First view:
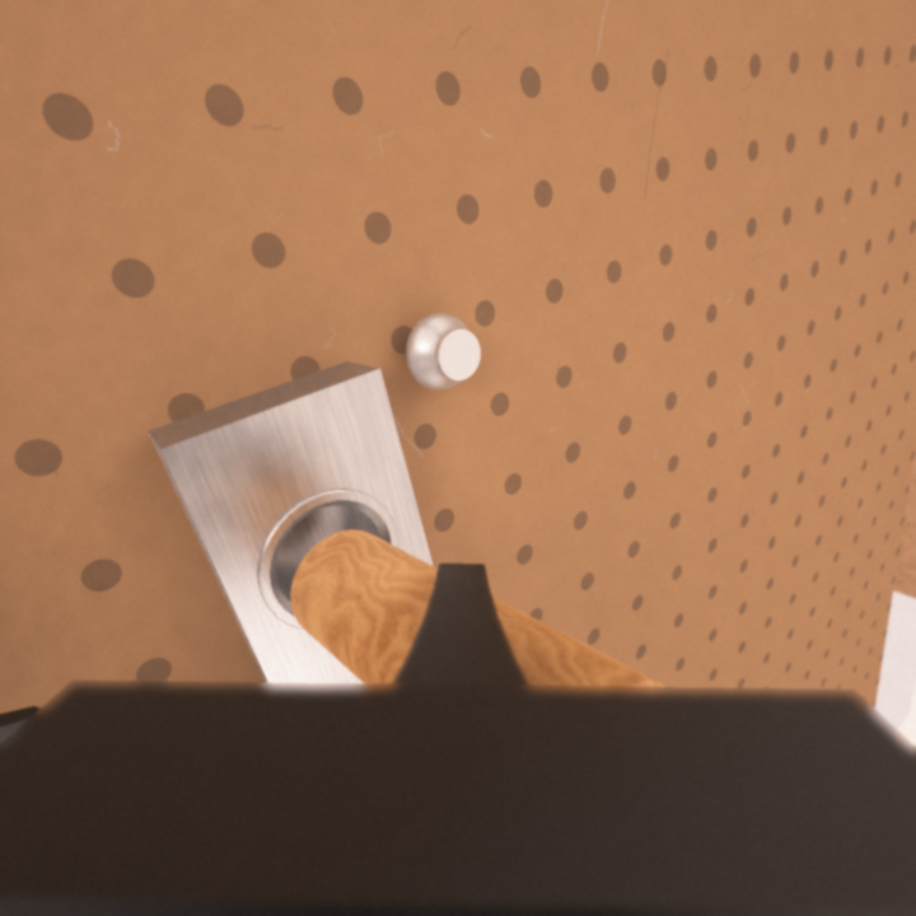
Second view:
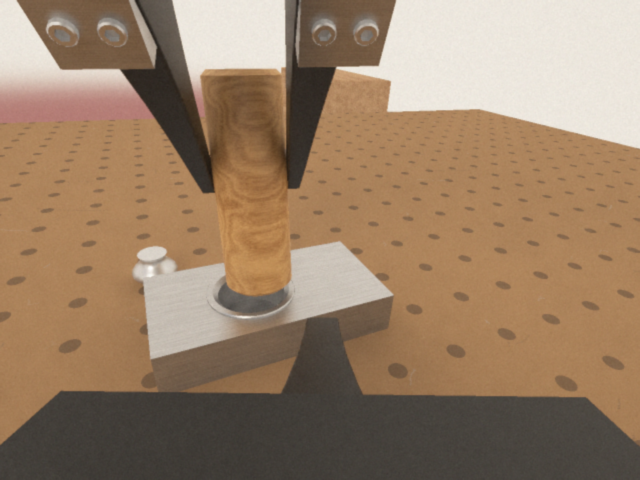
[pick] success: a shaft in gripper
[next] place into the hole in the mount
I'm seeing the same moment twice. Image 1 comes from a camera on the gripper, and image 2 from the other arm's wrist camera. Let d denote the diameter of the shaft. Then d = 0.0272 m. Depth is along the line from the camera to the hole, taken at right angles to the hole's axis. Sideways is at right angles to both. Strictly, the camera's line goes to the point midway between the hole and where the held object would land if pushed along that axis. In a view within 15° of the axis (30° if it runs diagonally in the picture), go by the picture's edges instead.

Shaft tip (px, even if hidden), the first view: [340, 581]
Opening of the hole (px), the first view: [334, 561]
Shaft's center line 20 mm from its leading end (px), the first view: [384, 612]
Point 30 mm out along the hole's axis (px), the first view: [392, 616]
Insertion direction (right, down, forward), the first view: [-0.57, -0.23, 0.79]
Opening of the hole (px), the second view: [251, 288]
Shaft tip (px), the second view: [259, 281]
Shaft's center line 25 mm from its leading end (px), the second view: [255, 226]
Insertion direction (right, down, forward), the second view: [-0.05, 0.88, 0.48]
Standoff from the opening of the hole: 4 mm
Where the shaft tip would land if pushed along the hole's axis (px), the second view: [260, 288]
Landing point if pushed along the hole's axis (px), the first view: [334, 575]

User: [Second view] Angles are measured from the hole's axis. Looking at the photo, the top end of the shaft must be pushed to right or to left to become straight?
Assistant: right

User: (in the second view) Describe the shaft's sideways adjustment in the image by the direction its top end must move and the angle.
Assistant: Right, 3°

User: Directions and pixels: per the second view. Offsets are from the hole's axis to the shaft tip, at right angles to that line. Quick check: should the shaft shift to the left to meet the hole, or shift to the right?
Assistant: It should shift to the left.

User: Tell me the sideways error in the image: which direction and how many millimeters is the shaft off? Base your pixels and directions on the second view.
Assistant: Right, 4 mm

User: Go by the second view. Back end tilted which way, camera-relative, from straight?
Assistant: Away from the camera.

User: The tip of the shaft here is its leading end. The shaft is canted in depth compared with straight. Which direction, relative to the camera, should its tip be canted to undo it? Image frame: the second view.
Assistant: Away from the camera
